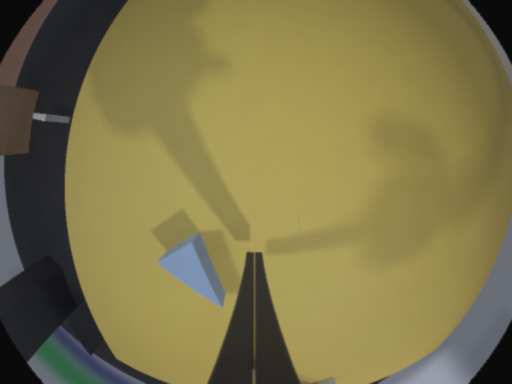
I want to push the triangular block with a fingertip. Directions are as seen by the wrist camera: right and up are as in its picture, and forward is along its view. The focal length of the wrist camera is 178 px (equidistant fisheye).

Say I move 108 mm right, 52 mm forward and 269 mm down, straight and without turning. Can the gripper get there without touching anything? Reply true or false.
true

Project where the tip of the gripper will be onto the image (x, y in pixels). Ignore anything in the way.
(321, 381)

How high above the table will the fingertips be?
12 mm
